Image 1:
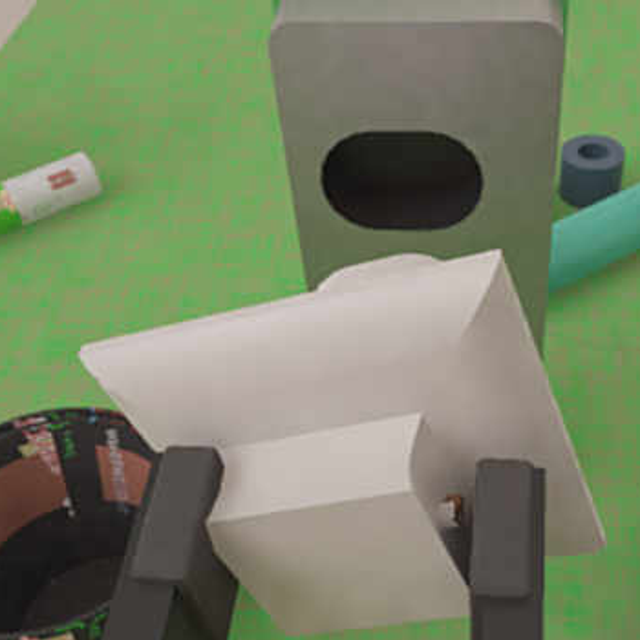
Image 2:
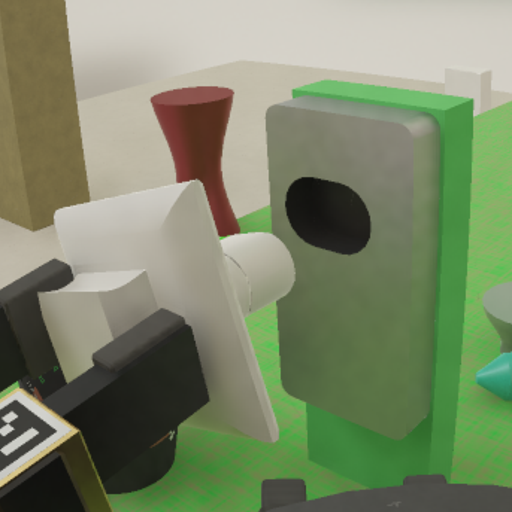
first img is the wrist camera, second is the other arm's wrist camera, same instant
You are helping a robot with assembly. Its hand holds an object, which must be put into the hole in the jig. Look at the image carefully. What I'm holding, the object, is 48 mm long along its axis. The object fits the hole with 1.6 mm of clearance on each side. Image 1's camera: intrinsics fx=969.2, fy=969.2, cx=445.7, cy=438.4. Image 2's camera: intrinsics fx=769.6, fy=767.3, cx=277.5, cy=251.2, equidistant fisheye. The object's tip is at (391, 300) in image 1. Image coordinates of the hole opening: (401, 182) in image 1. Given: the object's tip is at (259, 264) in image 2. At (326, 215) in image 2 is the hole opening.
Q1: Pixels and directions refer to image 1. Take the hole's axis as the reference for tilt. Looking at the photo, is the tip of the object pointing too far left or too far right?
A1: It's pointing too far right.
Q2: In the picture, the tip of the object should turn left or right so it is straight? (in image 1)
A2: left
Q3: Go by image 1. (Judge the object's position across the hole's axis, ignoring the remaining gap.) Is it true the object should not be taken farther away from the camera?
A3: Yes
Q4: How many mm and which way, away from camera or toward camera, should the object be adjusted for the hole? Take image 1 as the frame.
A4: 3.3 mm toward the camera.
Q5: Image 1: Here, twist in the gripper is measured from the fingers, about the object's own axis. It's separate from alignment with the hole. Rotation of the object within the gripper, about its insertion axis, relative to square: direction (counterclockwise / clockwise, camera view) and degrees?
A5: counterclockwise, 18.0°
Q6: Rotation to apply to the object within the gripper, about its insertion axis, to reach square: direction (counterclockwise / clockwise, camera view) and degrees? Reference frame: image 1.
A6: clockwise, 18.0°
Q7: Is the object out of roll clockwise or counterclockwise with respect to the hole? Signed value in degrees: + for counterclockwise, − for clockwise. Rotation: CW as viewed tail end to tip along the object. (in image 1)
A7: 17.9
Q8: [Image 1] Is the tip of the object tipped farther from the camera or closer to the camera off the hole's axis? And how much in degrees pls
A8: closer, 0.3 degrees
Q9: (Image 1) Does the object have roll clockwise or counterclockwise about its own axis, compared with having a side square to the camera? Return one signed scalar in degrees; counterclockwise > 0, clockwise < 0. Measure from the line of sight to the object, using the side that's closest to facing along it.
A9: 29.3
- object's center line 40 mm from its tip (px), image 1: (353, 513)
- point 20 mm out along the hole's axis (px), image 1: (392, 258)
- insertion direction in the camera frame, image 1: [0.04, -0.74, 0.67]
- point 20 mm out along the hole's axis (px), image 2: (274, 242)
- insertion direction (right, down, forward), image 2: [0.65, -0.34, 0.68]
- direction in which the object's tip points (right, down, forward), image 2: [0.68, -0.33, 0.66]
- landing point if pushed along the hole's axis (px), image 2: (327, 228)
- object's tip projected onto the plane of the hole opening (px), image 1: (403, 200)
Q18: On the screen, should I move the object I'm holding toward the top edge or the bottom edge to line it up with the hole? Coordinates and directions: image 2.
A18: top
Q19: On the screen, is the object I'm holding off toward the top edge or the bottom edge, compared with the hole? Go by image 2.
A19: bottom
